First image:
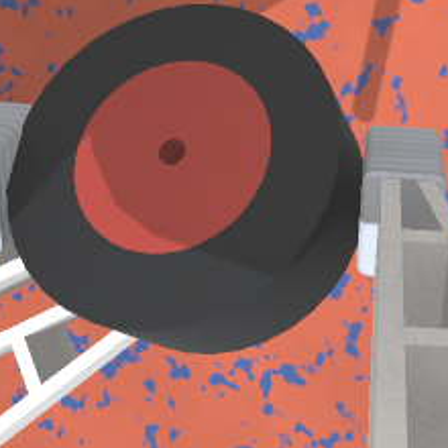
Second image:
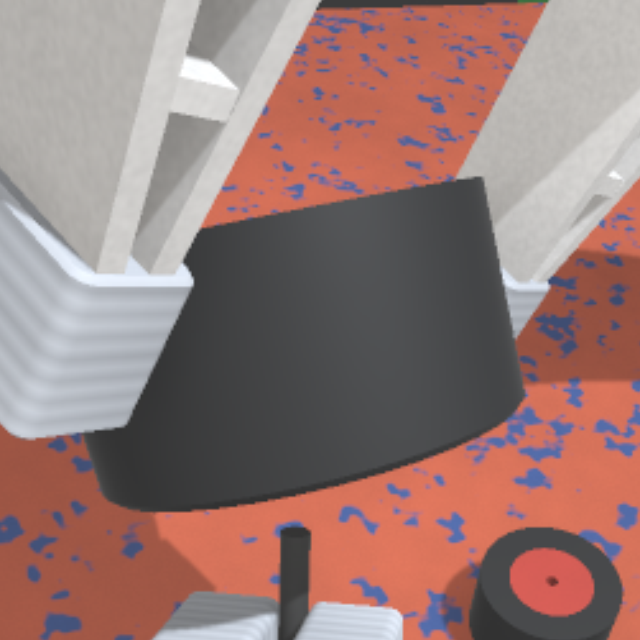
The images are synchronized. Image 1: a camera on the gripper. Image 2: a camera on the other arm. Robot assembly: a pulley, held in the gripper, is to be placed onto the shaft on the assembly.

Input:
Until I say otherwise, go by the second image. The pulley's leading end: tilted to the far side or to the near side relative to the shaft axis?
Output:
Near side
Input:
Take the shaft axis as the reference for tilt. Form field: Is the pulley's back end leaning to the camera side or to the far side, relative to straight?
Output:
The back end leans 5° to the far side.
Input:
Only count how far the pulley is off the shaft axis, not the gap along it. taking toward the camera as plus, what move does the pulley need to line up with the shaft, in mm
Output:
-1.2 mm
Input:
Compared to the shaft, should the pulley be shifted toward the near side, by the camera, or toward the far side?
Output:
Toward the far side, 1.2 mm.
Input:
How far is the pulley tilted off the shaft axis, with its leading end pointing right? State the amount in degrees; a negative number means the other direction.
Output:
16
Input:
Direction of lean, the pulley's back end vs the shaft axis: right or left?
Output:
Left
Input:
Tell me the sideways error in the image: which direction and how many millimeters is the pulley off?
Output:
Right, 2.3 mm
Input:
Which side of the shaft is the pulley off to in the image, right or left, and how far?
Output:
Right, 2.3 mm
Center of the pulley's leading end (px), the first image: (226, 201)
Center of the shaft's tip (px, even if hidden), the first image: (239, 186)
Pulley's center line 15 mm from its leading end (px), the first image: (190, 169)
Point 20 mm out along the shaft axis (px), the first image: (206, 182)
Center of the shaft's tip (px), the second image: (295, 531)
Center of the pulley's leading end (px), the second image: (321, 441)
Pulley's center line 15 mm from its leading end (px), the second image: (282, 292)
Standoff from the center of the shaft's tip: 10.3 mm
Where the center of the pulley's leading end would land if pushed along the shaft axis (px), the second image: (318, 536)
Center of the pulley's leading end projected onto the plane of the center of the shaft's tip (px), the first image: (241, 202)
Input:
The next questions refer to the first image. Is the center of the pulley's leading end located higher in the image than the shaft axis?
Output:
No
